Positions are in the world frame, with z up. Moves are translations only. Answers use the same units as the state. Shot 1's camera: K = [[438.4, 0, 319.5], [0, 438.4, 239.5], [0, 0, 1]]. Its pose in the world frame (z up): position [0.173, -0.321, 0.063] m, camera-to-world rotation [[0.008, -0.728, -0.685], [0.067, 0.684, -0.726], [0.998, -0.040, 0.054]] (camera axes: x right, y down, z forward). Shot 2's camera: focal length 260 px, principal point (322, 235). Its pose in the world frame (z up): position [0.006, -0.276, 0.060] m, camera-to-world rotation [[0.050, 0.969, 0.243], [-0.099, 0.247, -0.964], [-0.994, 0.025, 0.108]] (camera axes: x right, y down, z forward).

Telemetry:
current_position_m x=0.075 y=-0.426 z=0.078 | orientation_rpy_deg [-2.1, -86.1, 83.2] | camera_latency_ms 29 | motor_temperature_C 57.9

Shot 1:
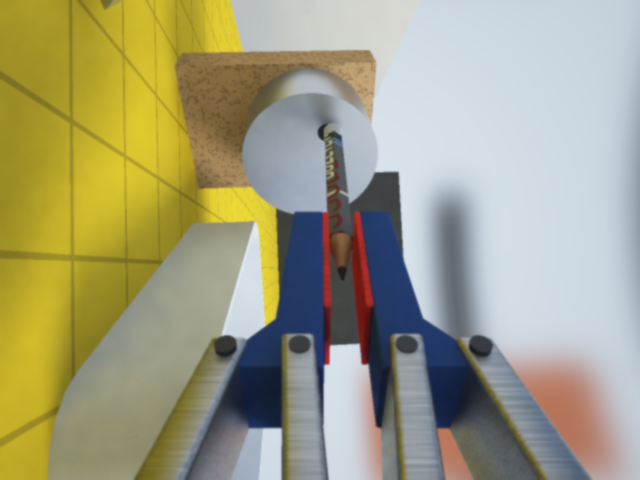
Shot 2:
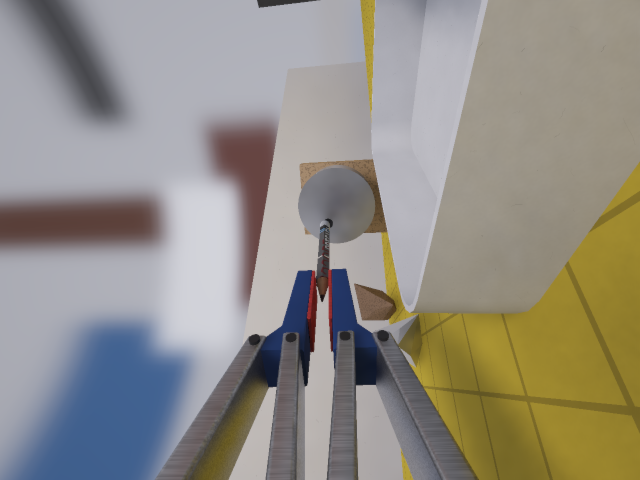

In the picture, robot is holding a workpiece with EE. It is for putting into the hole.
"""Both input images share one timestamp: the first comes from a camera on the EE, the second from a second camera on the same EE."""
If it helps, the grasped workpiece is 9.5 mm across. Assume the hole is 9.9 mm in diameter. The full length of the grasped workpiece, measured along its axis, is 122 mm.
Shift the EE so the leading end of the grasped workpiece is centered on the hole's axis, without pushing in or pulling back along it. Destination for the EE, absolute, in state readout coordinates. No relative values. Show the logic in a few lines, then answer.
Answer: Now at x=0.075 y=-0.426 z=0.078
Move by x=-0.001 y=0.000 z=-0.003
x: 0.075 - 0.001 = 0.074
y: -0.426 + 0.000 = -0.426
z: 0.078 - 0.003 = 0.075
Final answer: x=0.074 y=-0.426 z=0.075
